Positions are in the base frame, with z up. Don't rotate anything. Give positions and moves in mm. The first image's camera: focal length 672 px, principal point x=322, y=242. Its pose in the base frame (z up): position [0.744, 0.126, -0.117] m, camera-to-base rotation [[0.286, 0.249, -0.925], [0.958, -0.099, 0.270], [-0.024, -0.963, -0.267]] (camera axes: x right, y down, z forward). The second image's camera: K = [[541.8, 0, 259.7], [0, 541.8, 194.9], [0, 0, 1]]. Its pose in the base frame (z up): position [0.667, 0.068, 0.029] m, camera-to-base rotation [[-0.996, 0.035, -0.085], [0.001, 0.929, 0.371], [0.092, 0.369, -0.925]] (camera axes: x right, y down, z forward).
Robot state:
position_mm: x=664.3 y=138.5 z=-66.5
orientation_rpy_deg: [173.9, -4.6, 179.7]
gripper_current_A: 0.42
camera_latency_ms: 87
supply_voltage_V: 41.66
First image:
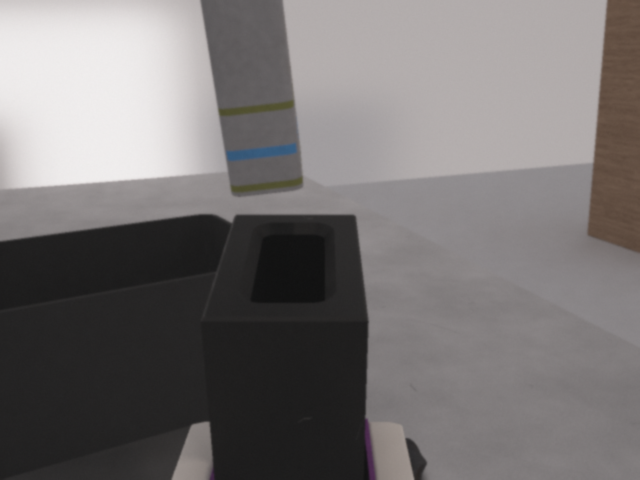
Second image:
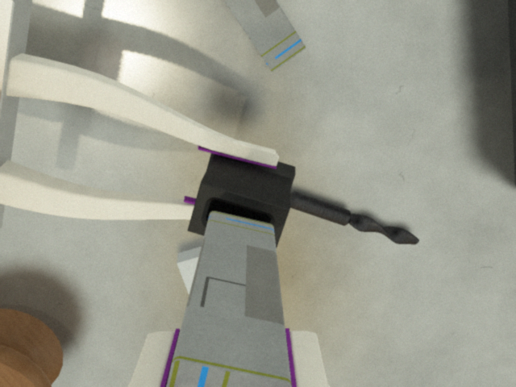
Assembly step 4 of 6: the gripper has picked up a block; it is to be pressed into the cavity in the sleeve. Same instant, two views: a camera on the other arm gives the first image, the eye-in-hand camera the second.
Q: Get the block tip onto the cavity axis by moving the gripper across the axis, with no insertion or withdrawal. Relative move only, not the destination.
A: x=1.9 y=2.1 z=-0.2
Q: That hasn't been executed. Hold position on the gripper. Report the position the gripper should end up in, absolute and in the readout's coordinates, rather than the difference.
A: x=664.3 y=138.5 z=-66.5
